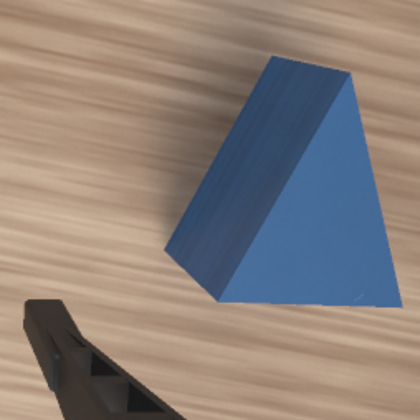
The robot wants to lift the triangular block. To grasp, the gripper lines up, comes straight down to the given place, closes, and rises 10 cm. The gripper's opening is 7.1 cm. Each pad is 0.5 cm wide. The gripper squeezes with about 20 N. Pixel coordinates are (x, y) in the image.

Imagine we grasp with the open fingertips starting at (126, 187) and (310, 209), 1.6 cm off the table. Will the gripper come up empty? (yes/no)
yes
